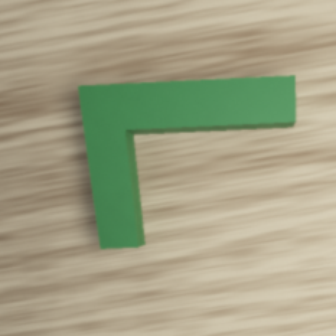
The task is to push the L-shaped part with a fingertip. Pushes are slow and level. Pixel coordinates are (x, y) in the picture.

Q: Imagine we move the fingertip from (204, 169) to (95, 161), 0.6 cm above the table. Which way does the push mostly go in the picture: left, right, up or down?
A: left

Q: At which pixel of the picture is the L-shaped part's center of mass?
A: (163, 138)

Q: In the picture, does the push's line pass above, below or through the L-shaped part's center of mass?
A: Below it

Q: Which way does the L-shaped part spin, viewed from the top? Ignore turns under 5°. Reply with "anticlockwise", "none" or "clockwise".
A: clockwise
